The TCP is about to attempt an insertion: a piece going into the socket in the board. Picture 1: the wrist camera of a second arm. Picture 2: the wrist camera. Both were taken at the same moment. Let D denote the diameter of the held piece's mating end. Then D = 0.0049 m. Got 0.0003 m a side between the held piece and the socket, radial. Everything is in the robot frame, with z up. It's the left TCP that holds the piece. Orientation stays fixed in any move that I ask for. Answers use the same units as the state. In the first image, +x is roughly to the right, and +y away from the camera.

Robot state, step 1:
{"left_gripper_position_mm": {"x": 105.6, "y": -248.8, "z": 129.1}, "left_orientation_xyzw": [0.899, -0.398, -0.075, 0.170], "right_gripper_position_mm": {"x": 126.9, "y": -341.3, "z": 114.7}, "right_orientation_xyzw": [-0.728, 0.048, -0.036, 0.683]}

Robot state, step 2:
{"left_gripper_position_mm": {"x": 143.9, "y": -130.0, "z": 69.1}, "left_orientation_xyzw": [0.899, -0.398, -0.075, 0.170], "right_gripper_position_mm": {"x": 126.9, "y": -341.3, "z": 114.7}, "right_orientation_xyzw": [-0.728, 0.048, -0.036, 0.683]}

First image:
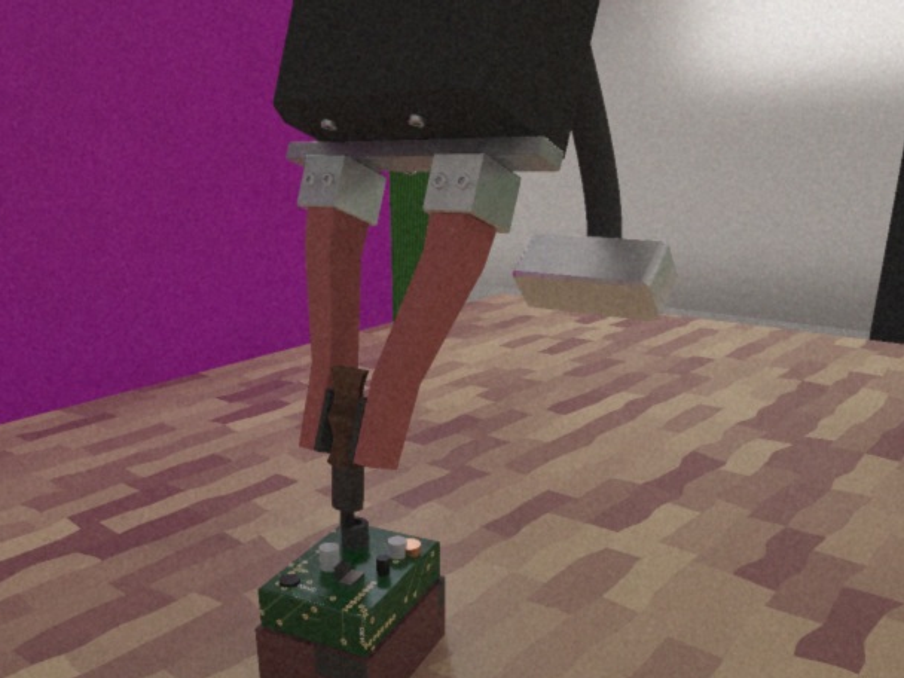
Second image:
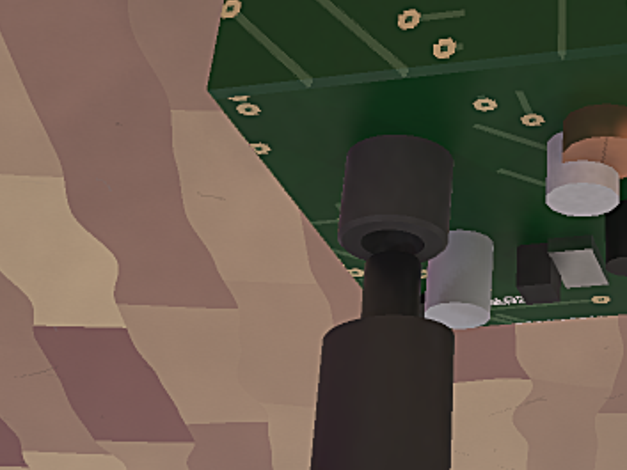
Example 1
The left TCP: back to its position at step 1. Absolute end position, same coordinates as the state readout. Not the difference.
{"x": 105.6, "y": -248.8, "z": 129.1}
